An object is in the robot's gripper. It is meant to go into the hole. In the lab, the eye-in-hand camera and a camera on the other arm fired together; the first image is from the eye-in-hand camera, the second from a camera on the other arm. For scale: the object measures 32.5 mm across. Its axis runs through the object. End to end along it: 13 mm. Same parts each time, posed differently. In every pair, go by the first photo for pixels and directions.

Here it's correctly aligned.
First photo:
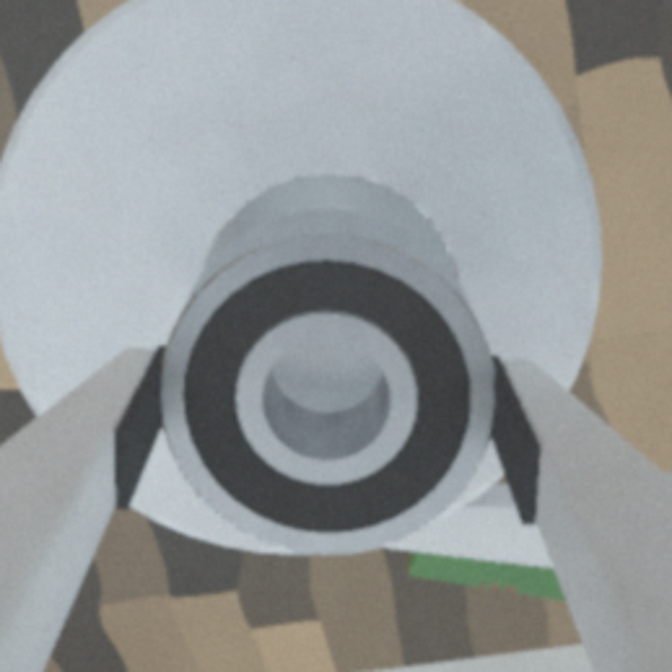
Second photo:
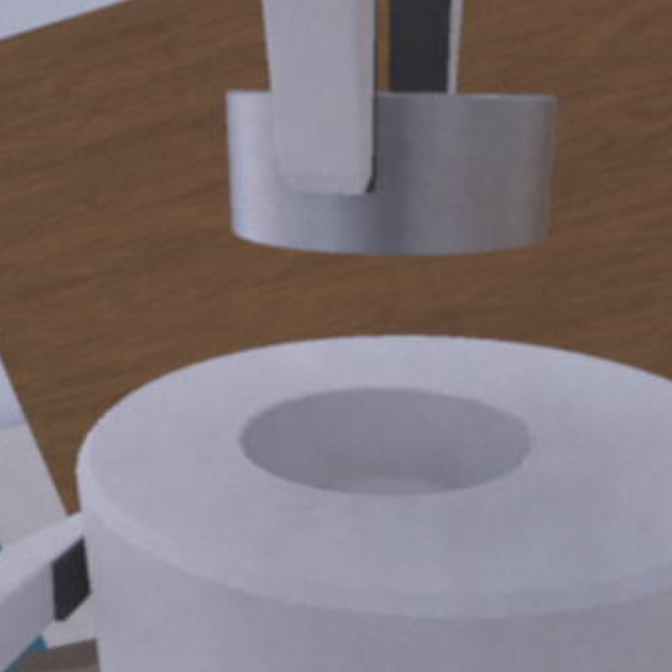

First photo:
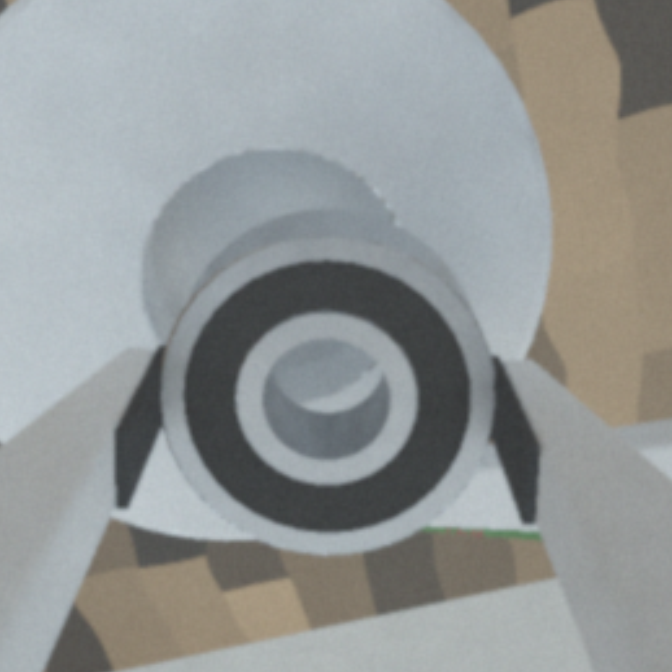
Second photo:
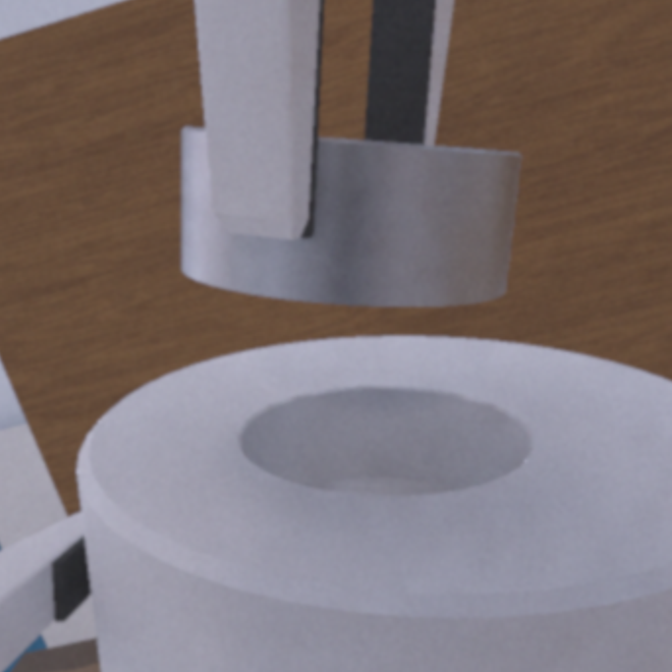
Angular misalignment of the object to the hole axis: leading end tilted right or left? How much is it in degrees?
right, 3.3°

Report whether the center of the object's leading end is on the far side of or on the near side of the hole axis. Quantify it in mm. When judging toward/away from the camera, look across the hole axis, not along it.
far side, 3 mm

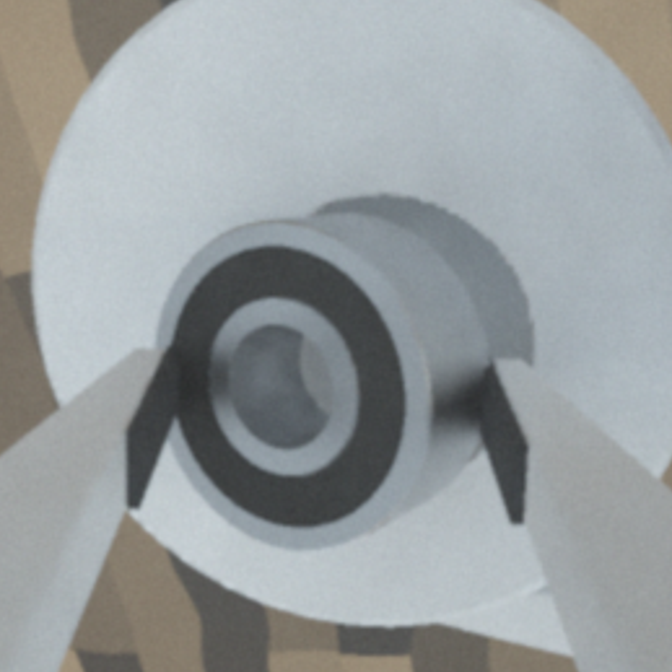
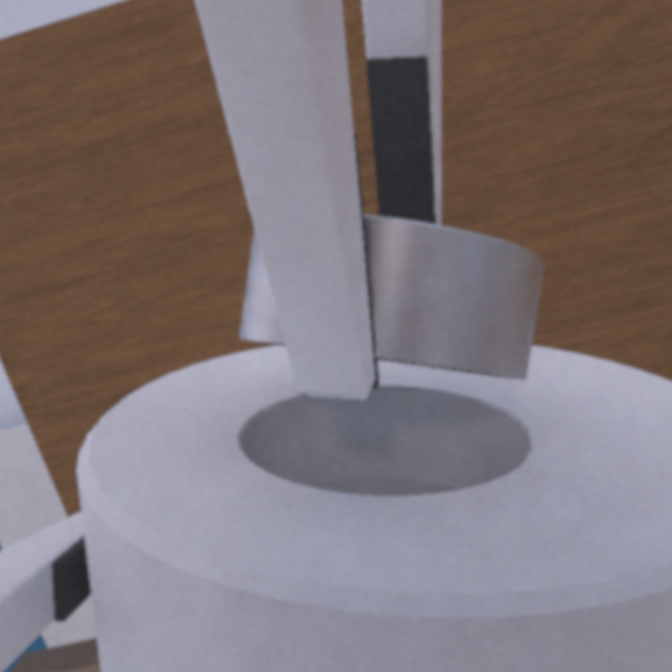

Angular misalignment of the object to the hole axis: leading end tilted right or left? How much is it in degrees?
right, 18.3°

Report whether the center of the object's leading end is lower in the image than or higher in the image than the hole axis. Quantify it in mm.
lower, 1 mm
